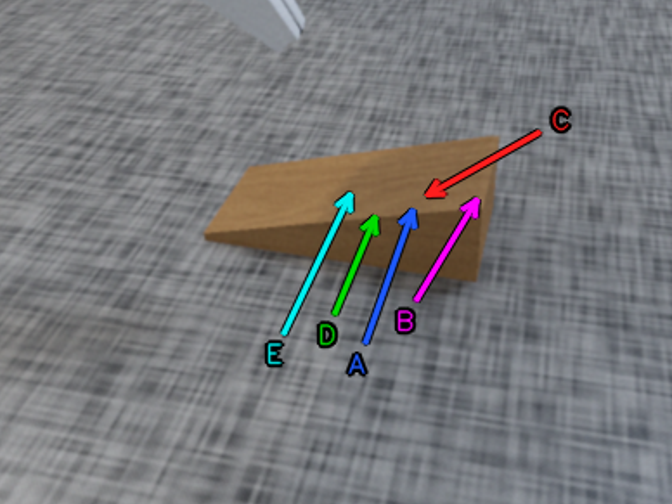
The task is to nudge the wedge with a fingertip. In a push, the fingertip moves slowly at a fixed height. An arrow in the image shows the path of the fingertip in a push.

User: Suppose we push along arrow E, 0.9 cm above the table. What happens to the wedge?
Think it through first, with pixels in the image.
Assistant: The push goes from [284, 333] to [350, 195].
In the image, it goes mostly up.
The center of mass is at [386, 204].
The push's line passes left of the center of mass.
Pushing up, left of the center of mass, turns it clockwise.
Answer: It slides, and turns clockwise by about 35° (seen from above).
